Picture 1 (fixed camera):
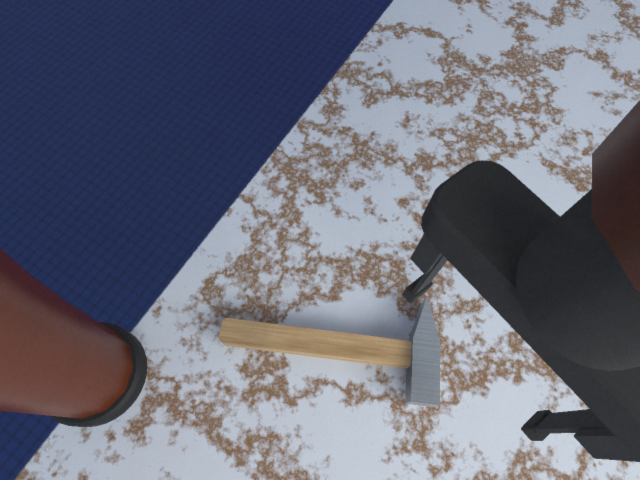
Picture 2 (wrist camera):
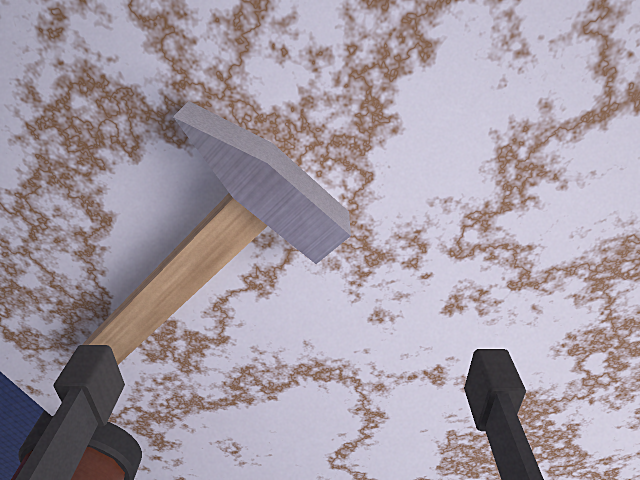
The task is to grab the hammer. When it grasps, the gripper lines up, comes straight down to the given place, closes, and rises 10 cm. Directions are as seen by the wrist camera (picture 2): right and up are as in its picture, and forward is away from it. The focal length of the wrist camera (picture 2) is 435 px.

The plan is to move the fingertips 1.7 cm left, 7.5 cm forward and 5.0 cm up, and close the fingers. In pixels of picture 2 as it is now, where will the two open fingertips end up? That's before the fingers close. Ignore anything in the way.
[157, 211] and [377, 213]

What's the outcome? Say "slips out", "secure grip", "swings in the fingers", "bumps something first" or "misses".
misses

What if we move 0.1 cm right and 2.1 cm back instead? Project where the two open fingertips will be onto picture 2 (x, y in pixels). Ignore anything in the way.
[85, 390] and [503, 395]

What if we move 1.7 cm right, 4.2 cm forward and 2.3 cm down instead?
[212, 394] and [475, 397]
